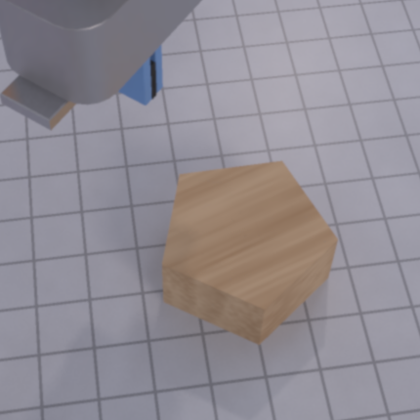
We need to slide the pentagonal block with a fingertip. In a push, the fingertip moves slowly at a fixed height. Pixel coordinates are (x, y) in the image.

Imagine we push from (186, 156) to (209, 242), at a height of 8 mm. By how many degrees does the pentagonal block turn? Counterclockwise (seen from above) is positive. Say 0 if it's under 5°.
30
